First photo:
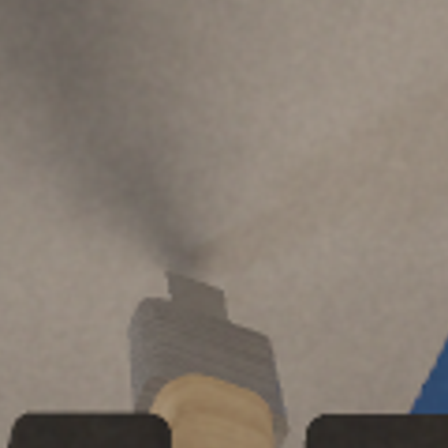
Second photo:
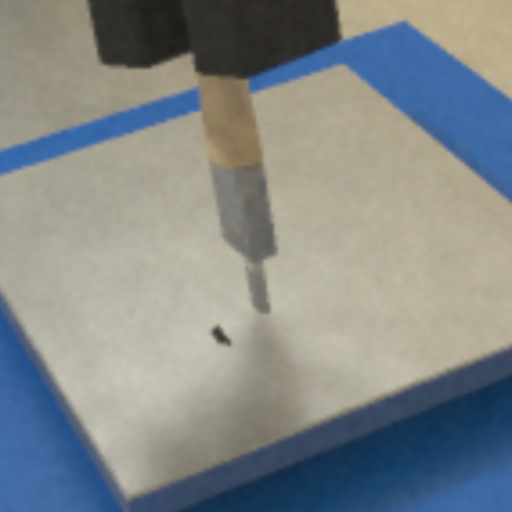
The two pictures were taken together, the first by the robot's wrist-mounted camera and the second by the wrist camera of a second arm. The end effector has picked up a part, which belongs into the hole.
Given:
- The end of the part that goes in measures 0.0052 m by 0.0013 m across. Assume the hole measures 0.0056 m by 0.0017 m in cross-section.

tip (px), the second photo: [260, 308]

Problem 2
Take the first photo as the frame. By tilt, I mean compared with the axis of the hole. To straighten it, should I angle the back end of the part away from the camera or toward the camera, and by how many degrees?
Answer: Away from the camera, 7 degrees

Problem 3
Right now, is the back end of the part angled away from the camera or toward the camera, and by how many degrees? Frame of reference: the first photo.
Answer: Toward the camera, 7 degrees
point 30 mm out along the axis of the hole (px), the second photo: [190, 153]
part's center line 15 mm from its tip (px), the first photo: [204, 368]
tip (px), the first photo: [192, 286]

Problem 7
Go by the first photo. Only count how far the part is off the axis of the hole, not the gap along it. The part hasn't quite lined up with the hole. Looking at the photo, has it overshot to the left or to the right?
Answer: It has overshot to the right.

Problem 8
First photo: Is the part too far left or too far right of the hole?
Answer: right

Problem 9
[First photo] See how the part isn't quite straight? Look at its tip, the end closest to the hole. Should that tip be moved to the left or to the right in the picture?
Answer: Left

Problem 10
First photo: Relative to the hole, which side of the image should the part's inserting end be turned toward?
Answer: Left
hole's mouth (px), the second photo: [220, 336]
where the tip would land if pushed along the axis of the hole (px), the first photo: [188, 275]
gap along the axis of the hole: 1.8 mm
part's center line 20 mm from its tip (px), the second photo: [238, 179]
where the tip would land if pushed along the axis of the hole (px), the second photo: [261, 318]

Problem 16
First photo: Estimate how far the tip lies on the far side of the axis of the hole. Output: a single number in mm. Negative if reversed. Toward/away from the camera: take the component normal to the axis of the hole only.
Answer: -5.5

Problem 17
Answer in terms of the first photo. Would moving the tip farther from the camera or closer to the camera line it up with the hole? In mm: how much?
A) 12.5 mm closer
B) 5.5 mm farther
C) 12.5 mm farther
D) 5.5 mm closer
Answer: B
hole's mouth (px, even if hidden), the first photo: [164, 344]

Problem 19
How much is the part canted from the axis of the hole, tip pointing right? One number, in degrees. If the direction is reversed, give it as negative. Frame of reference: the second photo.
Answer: +1

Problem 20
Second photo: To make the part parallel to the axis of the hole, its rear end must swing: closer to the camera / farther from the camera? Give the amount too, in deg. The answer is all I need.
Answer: 8° closer
